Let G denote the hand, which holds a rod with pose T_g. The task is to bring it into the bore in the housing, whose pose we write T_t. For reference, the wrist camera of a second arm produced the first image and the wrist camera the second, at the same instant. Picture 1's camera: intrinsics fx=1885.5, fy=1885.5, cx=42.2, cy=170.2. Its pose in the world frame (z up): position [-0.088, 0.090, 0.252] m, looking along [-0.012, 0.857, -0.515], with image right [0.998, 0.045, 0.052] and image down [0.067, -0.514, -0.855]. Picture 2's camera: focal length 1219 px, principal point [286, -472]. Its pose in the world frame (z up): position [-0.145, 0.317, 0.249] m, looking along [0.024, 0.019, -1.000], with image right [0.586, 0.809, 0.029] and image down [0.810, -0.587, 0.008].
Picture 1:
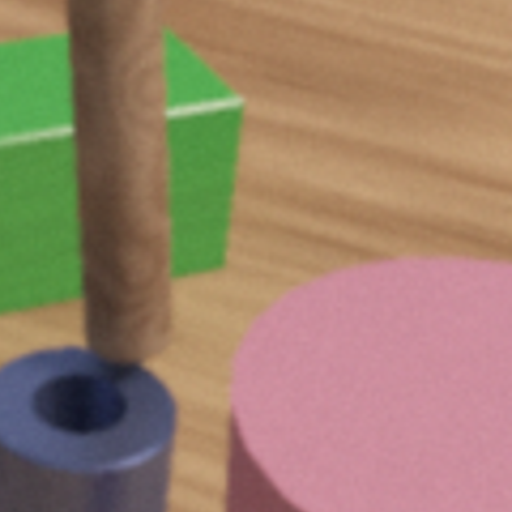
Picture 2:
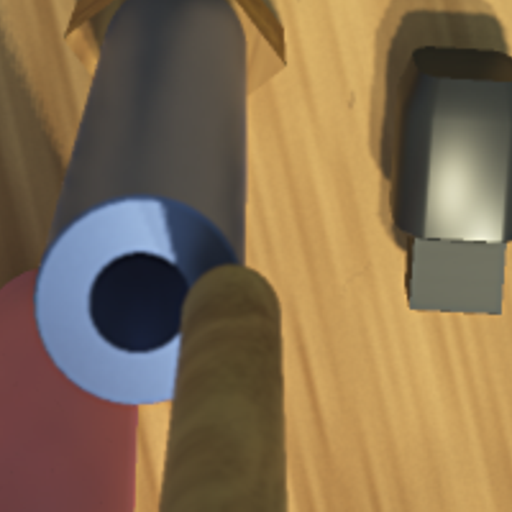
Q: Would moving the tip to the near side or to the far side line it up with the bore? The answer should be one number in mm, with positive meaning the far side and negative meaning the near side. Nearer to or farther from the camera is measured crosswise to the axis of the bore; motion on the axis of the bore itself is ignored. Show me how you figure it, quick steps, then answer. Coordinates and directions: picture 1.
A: Picture 1: tip at [129, 345], bore at [79, 403]
Picture 2: tip at [232, 311], bore at [139, 302]
Let g be the gap along the axis, d the offset away from picture 1's camera, and s the offset to the right in picture 1
s ≈ 5.1 mm
In picture 1 it looks 7.1 mm out along the axis: 0.79 g + 0.62 d - 0.01 s = 7.1
In picture 2 it looks -0.2 mm out along the axis: 0.55 g - 0.56 d + 0.62 s = -0.2
Solving: g = 2.5 mm, d = 8.4 mm
Final answer: -8.4

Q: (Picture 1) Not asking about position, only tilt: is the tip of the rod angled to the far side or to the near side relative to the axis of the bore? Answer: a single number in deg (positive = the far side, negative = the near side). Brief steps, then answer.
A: Tip at [129, 345]
30 mm back along its center line: [119, 111]
If it were straight, that would be at [150, 120]
The difference has a component of 9.1 px to the far side
At about 4.51 px/mm, that's 9.1 / 4.51 = 2.0 mm
Its back end leans asin(2.0 / 30) = 4° that way, so its tip points to the near side
Final answer: -4

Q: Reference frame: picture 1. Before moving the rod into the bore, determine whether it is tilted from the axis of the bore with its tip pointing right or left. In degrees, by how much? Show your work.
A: Tip at [129, 345]
30 mm back along its center line: [119, 111]
If it were straight, that would be at [150, 120]
The difference has a component of 31.8 px left
At about 9.25 px/mm, that's 31.8 / 9.25 = 3.4 mm
Its back end leans asin(3.4 / 30) = 7° that way, so its tip points right
Final answer: 7 deg right
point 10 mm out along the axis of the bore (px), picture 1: [84, 331]
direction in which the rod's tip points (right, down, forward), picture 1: [0.06, 0.89, 0.45]
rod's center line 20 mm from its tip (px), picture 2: [227, 428]
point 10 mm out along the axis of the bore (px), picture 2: [130, 367]
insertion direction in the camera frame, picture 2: [-0.03, -0.01, 1.00]
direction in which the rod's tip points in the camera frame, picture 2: [-0.02, 0.12, 0.99]
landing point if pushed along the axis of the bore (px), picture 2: [232, 296]
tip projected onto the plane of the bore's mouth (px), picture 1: [127, 363]

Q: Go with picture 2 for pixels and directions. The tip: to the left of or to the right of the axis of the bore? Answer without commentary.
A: right

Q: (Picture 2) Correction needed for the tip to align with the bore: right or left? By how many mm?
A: 9.8 mm left
